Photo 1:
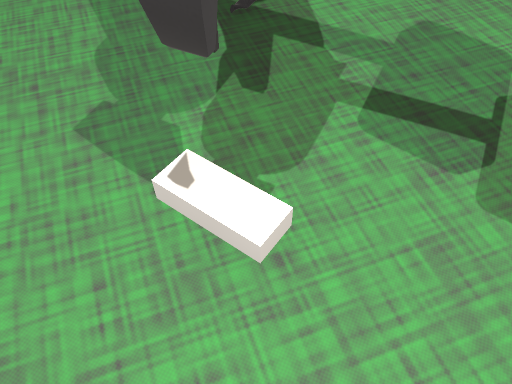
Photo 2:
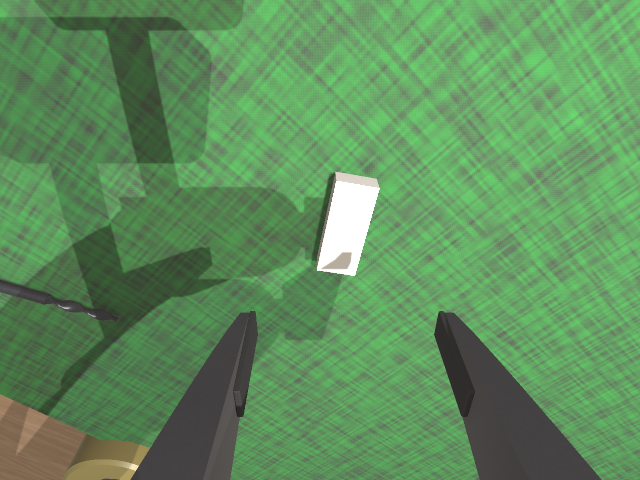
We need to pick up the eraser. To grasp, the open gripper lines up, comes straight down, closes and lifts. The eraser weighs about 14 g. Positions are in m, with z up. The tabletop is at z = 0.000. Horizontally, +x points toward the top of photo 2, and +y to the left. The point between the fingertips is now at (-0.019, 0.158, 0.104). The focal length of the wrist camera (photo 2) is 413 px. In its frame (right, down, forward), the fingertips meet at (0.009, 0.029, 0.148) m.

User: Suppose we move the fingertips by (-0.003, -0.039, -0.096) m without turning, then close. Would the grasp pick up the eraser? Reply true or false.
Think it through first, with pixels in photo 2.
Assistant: Open fingertips: (349, 208) and (463, 208)
Their height above the table: 0.009 m
Way in: a finger hits the eraser at (346, 202).
Answer: false

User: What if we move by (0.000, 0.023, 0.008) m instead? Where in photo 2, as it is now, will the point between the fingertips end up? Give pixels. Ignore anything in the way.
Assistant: (281, 339)

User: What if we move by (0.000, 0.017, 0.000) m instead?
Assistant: (298, 323)
